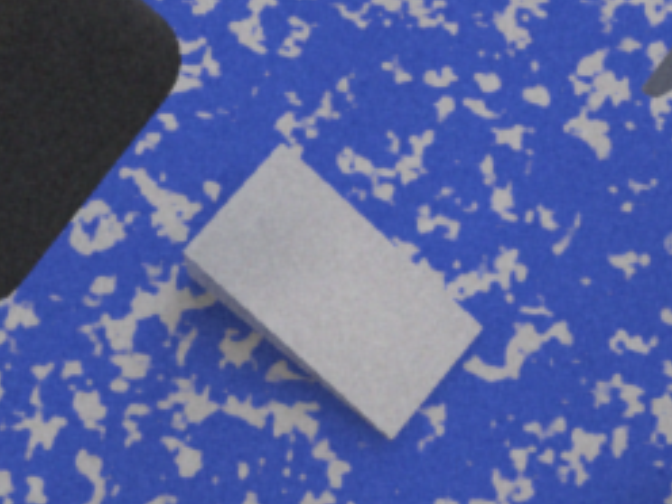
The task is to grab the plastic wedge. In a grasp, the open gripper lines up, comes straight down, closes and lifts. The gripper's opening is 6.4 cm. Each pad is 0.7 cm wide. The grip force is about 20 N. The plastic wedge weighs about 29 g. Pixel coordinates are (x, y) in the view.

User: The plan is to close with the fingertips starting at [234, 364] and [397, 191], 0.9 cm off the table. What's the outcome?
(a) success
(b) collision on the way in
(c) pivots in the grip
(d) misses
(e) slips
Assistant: a
